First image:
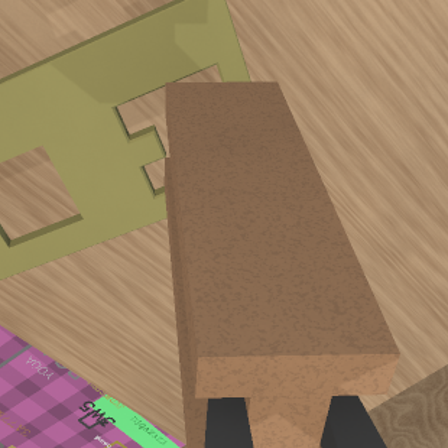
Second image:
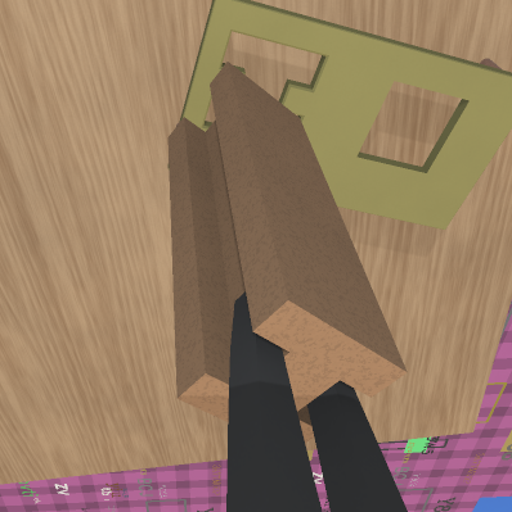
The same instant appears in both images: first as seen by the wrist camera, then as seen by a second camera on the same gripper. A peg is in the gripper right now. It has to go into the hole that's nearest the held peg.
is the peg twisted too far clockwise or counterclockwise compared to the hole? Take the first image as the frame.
clockwise
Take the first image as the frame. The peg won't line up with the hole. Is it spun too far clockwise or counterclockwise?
It's spun 22° too far clockwise.
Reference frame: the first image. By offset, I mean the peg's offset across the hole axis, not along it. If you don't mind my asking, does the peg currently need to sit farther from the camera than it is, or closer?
farther
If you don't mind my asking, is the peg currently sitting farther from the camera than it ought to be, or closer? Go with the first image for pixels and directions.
closer
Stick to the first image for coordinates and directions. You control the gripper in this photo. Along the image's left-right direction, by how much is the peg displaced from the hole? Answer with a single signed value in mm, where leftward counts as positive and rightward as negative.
-11 mm
